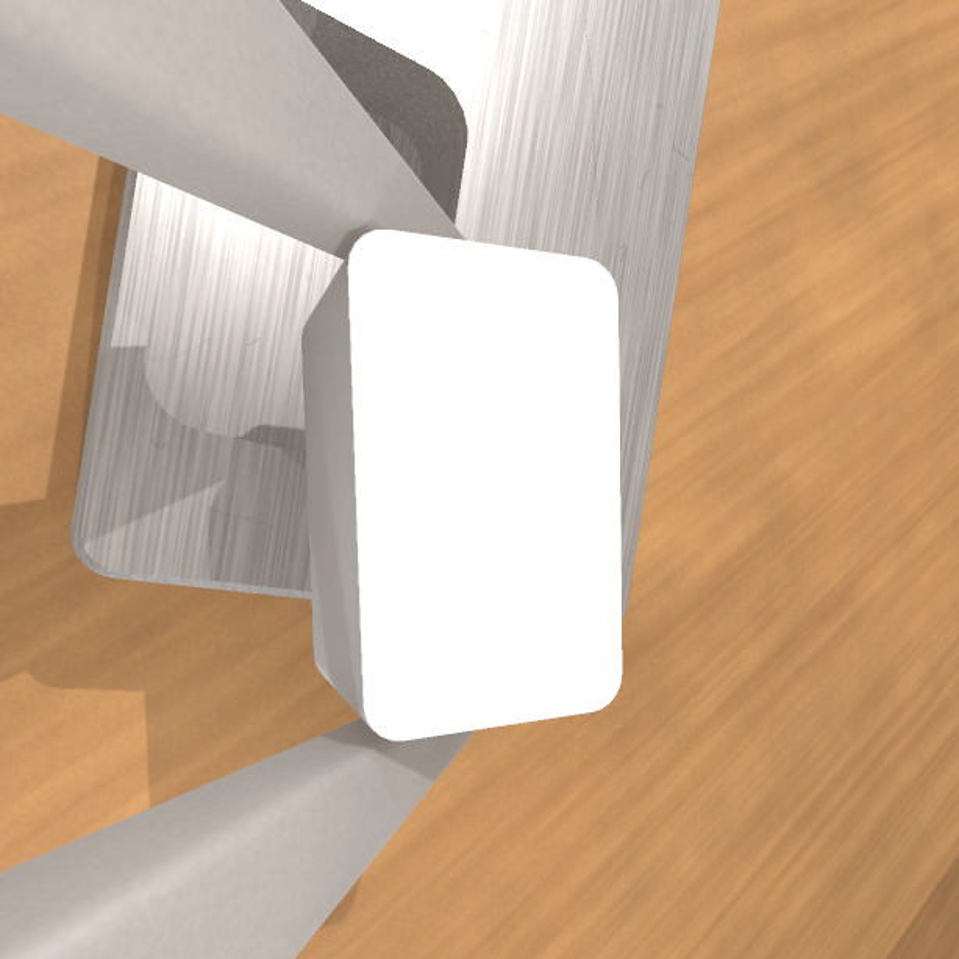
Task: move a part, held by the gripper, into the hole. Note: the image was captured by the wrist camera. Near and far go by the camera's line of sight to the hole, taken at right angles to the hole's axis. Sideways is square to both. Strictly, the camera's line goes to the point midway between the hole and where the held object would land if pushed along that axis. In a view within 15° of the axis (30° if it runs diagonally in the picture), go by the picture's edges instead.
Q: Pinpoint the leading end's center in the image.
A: [416, 498]

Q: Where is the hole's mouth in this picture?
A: [322, 239]

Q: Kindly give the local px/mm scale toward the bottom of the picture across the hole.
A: 7.7

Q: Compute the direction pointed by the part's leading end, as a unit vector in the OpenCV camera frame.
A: [-0.40, -0.05, 0.91]

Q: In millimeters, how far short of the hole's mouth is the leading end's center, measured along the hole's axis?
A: 5 mm

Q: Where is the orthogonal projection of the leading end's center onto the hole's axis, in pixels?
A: [331, 228]

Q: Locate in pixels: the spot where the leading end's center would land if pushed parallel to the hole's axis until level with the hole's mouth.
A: [404, 498]

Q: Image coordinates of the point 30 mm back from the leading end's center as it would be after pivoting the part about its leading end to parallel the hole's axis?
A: [519, 498]

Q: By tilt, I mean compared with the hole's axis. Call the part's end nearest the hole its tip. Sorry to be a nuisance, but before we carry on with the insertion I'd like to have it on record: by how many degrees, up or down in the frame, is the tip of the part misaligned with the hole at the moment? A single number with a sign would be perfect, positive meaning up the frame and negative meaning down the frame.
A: -4°

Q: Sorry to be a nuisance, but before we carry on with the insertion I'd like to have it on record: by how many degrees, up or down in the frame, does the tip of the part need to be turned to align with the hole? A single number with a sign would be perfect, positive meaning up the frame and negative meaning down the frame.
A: +4°

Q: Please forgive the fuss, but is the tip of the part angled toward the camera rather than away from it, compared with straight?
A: No

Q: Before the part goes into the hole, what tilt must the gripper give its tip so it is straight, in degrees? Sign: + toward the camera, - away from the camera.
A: +5°

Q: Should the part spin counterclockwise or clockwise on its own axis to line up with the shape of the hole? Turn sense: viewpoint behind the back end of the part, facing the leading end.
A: clockwise

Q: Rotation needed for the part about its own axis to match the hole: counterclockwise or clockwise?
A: clockwise
